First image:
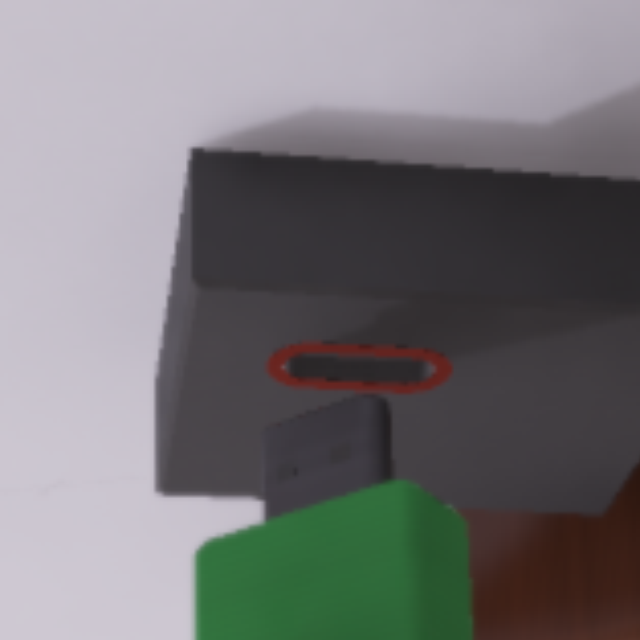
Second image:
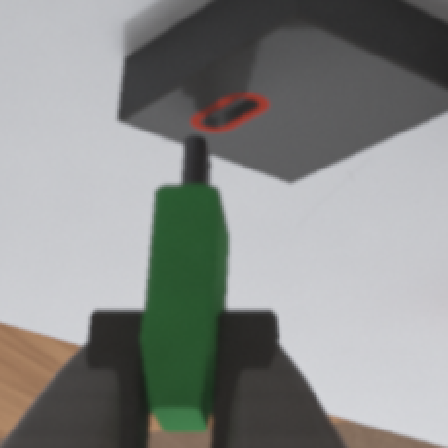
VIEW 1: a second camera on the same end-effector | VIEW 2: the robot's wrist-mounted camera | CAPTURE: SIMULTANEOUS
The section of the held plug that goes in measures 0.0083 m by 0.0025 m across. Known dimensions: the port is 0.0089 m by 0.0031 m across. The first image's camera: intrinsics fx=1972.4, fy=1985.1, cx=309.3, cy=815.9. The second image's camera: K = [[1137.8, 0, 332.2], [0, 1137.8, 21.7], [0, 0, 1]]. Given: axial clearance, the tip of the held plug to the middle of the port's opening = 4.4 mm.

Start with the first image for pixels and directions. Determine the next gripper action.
Twist the held plug 43 degrees clockwise, as seen from its back end. Move the held plug 2.1 mm right and 2.5 mm to the far side. Then slide it straight in.
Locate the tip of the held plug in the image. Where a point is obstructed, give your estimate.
(324, 417)
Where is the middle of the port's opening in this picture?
(359, 368)
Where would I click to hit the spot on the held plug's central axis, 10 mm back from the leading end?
(329, 580)
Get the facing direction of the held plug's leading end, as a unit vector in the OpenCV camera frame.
[-0.02, -0.96, 0.29]
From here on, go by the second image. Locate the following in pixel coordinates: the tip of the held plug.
(198, 150)
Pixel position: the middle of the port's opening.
(229, 113)
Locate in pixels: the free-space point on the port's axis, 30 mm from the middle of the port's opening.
(214, 387)
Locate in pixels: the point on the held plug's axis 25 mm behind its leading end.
(182, 382)
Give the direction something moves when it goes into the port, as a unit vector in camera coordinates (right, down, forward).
[0.00, -0.85, 0.53]
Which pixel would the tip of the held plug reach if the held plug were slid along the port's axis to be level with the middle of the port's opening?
(200, 115)
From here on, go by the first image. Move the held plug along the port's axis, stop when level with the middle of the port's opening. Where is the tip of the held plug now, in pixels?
(322, 347)
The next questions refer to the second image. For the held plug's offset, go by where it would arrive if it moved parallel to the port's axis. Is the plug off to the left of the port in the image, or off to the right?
It's off to the left.
